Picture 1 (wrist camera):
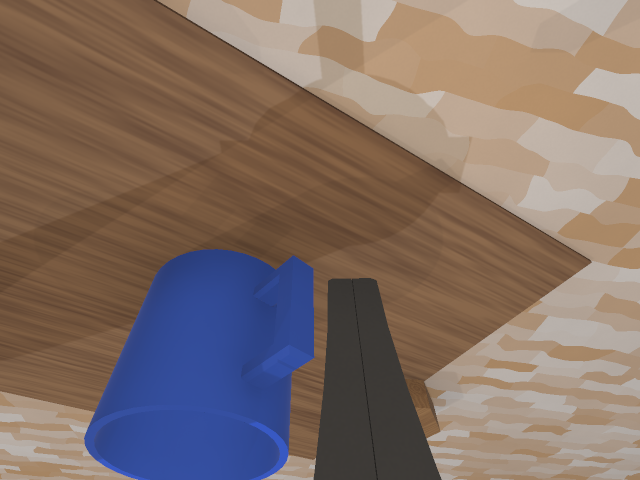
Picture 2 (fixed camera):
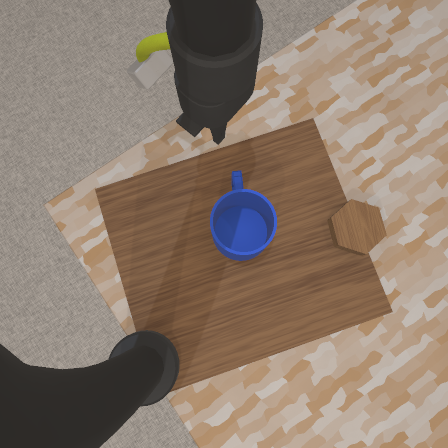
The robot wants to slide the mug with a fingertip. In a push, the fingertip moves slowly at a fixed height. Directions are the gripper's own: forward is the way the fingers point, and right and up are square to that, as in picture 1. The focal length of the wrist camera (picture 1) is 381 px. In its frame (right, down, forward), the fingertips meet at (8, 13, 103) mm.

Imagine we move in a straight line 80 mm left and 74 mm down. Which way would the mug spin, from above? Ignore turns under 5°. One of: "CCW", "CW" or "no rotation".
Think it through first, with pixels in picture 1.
The push goes from (350, 286) to (137, 420).
In picture 1, it goes mostly left.
The center of mass is at (219, 348). Projected to the push's height, it's at (201, 432).
The push's line passes above the center of mass.
Pushing left, above the center of mass, turns it counterclockwise.
Answer: CCW
